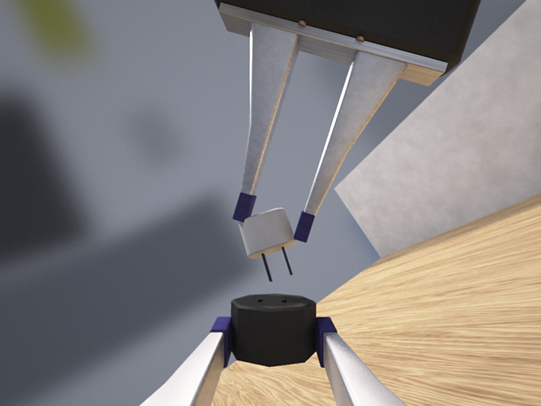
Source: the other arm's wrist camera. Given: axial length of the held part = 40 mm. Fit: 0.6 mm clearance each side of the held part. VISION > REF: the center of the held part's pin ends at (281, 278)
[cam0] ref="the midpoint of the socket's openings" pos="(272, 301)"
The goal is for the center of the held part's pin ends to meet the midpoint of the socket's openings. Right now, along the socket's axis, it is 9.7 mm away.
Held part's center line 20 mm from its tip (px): (271, 246)
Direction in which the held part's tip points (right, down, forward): [0.30, 0.91, -0.30]
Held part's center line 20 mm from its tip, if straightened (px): (281, 244)
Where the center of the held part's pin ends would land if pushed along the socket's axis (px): (281, 295)

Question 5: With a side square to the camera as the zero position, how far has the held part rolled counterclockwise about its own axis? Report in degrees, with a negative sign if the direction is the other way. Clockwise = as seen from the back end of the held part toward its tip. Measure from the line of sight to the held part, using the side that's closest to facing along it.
-3

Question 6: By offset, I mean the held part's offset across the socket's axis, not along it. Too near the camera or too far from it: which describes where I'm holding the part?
Too far from it.

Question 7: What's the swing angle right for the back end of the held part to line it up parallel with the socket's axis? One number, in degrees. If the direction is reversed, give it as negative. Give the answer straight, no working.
18

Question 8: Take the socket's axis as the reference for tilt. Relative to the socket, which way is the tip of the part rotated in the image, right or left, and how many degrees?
Right, 18 degrees

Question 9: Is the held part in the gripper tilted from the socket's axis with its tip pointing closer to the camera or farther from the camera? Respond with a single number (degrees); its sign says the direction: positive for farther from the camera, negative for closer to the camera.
-11
